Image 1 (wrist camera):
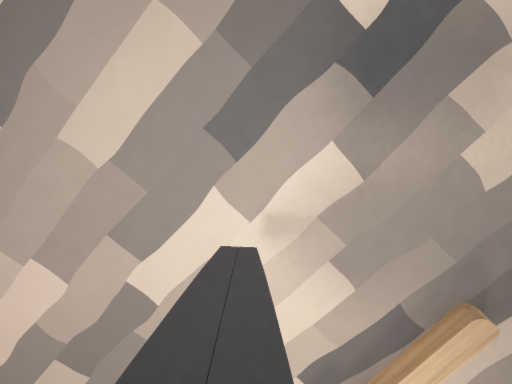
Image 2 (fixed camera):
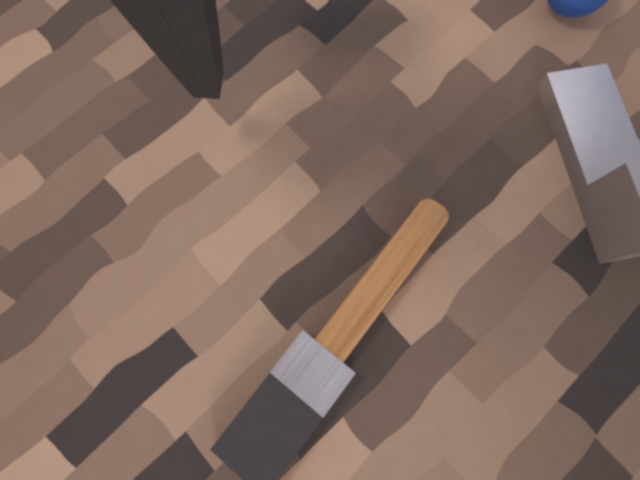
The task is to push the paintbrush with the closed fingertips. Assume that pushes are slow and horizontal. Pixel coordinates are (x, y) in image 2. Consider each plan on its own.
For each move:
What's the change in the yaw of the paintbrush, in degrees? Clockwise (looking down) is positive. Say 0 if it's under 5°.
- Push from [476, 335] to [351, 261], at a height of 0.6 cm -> -24
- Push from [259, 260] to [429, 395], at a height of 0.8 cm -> 48
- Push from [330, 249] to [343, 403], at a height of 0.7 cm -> 22
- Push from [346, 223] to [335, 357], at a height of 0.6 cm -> 16
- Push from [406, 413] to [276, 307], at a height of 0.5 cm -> 30
